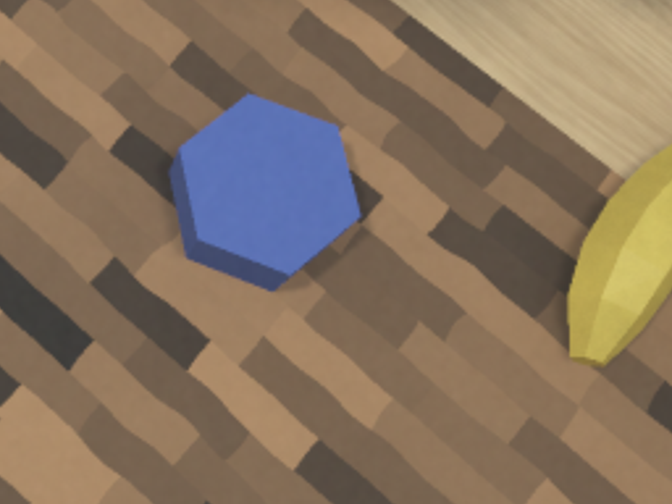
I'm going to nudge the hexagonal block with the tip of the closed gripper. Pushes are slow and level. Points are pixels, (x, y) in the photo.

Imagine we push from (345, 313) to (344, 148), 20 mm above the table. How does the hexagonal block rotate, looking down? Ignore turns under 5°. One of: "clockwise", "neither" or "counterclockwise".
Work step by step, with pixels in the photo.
In the photo, it goes mostly up.
The center of mass is at (260, 193). Projected to the push's height, it's at (263, 190).
The push's line passes right of the center of mass.
Pushing up, right of the center of mass, turns it counterclockwise.
Answer: counterclockwise
